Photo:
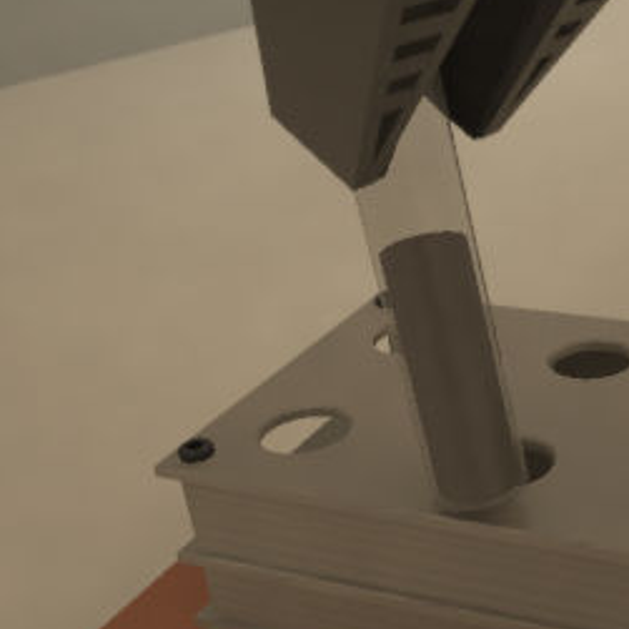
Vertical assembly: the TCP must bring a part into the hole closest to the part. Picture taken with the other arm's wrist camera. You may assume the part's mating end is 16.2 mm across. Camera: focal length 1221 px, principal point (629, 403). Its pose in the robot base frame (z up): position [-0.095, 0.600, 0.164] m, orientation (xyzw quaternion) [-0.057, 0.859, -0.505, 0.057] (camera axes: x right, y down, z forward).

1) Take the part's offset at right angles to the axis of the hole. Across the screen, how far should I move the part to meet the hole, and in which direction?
4.6 mm to the right

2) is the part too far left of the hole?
yes

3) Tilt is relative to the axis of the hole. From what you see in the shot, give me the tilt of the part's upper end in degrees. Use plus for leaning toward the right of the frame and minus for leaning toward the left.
-6°

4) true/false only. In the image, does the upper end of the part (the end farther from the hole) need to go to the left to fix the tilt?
false

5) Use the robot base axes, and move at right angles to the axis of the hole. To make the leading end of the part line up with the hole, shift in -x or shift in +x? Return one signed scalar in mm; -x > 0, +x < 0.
+0.7

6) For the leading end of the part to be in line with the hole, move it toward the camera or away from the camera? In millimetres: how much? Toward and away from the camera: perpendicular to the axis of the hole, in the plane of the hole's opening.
Away, 12.0 mm

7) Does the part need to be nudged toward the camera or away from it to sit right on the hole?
Away from it

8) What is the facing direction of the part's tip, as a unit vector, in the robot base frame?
[-0.12, 0.05, -0.99]

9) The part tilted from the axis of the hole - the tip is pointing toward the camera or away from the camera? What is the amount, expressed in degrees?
Toward, 5°

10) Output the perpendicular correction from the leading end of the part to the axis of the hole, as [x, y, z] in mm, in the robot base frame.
[-0.7, -12.8, 0.0]
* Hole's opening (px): (505, 460)
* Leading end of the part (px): (481, 490)
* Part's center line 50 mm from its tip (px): (412, 202)
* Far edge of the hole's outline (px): (501, 436)
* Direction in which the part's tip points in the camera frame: [0.16, 0.89, 0.42]
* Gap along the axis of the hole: 2.0 mm
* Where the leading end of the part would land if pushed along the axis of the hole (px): (482, 500)
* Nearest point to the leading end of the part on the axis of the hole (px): (504, 450)
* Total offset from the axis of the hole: 12.9 mm
